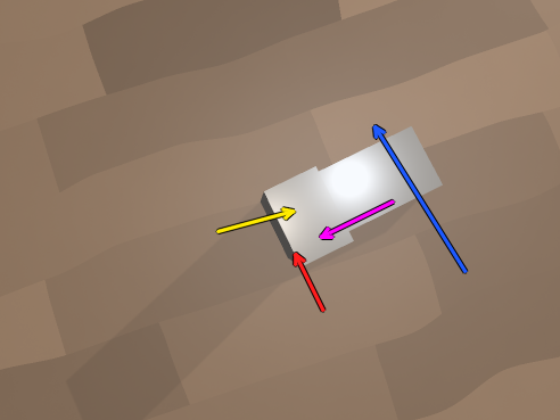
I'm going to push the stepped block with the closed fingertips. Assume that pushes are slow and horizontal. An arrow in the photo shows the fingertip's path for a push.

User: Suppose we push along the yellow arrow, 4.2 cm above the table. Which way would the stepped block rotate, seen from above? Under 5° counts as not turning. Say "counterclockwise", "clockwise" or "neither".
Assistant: neither
